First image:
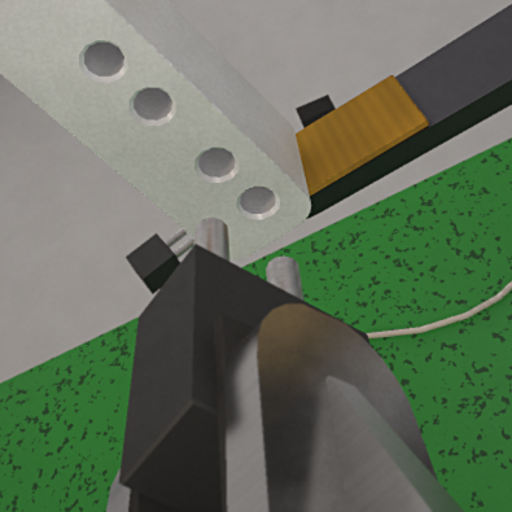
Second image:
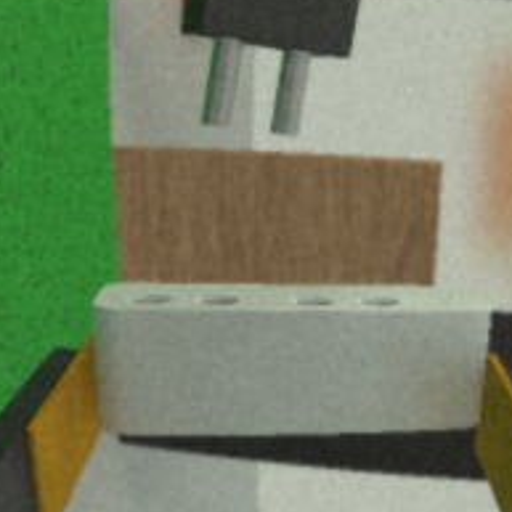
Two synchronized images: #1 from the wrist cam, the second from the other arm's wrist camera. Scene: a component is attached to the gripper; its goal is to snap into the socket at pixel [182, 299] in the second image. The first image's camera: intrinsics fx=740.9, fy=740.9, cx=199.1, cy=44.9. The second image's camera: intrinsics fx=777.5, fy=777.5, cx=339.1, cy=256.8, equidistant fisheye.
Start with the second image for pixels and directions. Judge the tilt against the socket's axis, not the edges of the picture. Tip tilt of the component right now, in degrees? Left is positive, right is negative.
+7°
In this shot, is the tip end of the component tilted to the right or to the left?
It's tilted to the left.
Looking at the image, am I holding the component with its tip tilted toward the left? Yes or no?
Yes
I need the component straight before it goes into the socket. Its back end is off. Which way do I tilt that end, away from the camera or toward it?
Away from the camera.
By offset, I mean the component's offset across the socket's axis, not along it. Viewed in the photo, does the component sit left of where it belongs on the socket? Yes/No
No
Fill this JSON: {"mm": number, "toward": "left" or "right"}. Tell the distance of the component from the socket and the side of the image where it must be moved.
{"mm": 11, "toward": "left"}
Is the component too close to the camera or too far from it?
Too close
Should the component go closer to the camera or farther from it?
Farther
